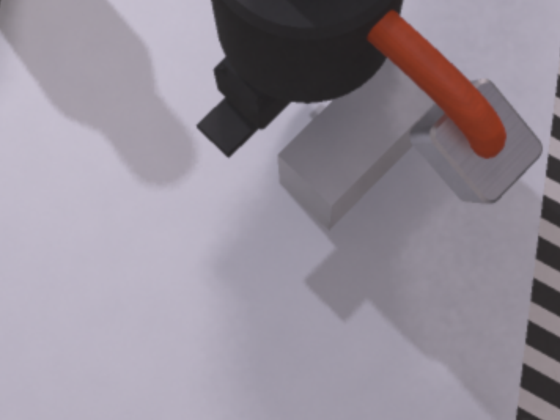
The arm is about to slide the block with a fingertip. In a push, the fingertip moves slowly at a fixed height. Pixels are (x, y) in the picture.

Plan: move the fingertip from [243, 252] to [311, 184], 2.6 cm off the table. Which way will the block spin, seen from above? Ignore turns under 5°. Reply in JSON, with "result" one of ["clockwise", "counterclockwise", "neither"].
{"result": "neither"}
